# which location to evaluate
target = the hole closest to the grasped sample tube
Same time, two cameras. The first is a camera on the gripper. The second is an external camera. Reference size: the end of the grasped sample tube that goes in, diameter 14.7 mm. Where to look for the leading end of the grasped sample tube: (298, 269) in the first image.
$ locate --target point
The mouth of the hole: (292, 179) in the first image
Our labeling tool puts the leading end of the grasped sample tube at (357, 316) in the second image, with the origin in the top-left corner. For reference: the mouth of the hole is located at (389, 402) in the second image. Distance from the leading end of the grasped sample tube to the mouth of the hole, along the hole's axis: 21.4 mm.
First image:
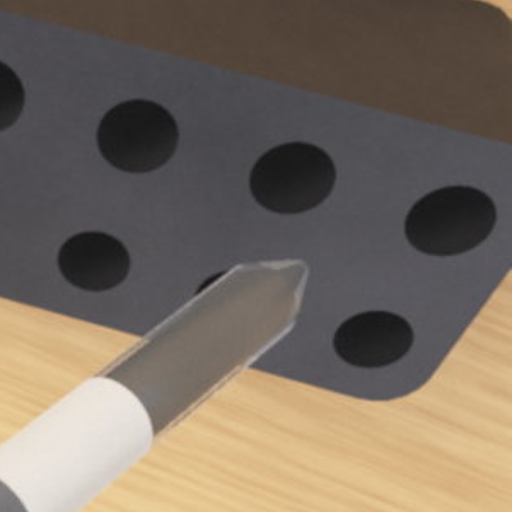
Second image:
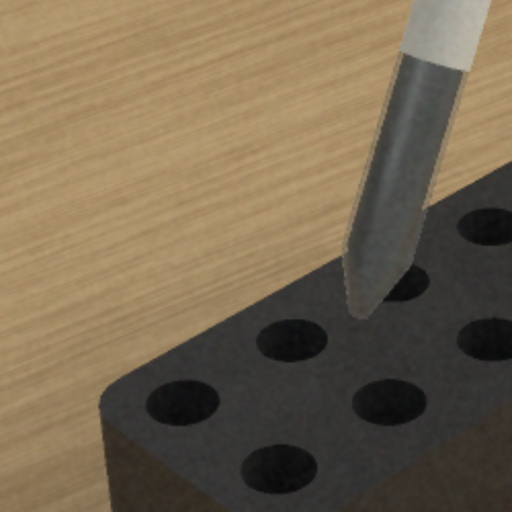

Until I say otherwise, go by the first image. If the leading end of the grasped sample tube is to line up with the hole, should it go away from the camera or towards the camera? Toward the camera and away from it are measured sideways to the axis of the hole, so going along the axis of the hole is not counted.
Towards
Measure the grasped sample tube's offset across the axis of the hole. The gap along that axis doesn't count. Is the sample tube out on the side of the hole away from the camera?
Yes
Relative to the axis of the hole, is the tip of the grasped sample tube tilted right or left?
Right
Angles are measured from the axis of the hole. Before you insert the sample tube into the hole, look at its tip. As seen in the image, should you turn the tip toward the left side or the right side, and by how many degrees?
The left side, 30 degrees
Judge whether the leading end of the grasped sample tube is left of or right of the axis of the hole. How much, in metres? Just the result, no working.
0.0014 m right
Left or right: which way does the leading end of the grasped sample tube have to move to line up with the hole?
Left
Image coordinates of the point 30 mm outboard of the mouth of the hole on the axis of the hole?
(290, 271)
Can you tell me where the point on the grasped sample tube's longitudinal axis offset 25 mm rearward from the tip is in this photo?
(220, 332)
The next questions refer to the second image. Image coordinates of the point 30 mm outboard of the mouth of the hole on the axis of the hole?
(384, 284)
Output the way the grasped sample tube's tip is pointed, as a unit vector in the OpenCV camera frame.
[-0.28, 0.95, 0.15]
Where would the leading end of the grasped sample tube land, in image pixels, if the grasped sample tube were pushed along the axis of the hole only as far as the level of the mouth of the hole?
(361, 399)
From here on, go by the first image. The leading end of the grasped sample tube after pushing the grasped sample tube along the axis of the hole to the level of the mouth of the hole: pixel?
(299, 204)
